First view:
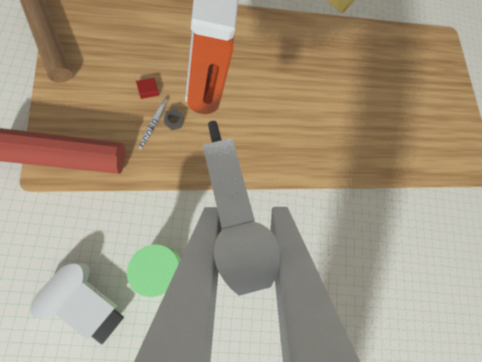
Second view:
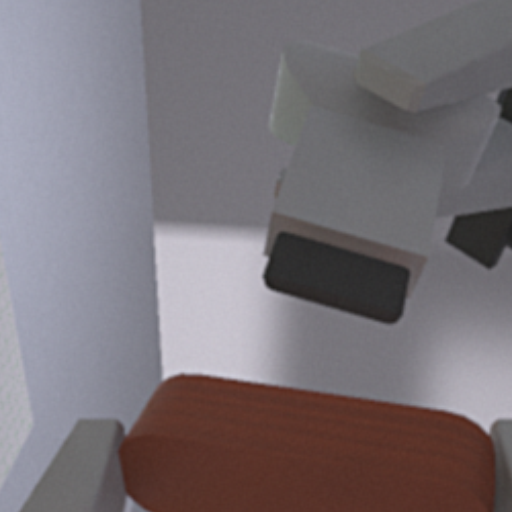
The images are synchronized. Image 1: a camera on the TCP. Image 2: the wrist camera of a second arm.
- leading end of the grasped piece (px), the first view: (214, 136)
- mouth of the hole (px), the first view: (210, 85)
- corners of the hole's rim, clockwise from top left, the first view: (209, 63), (220, 65), (211, 104), (202, 102)
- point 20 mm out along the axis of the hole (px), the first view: (208, 117)
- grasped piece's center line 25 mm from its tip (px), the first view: (226, 184)
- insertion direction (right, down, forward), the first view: [0.00, -0.90, 0.44]
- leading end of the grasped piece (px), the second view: (331, 300)
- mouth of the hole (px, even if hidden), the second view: (300, 418)
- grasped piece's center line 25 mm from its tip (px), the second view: (354, 212)
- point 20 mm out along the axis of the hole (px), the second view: (327, 347)
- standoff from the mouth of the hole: 30 mm
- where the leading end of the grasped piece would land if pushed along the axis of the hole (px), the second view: (292, 399)
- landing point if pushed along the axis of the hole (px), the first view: (217, 88)
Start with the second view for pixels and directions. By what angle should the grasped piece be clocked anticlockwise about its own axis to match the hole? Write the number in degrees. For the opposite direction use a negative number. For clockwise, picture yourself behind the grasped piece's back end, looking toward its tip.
-14
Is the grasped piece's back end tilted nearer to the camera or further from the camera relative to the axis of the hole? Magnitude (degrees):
14° nearer
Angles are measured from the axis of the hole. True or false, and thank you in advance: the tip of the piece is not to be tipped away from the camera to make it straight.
True
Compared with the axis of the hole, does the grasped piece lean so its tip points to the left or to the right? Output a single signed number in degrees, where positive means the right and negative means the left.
5
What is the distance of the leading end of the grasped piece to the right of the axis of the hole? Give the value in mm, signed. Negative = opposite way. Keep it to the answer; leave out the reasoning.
-2
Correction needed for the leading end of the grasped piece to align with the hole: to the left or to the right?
right
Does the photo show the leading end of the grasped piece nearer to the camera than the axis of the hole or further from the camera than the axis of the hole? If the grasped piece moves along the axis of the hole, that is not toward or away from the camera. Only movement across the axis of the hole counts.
nearer
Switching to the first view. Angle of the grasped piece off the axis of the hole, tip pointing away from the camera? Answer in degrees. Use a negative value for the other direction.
-2
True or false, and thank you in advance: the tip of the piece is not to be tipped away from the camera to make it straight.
False
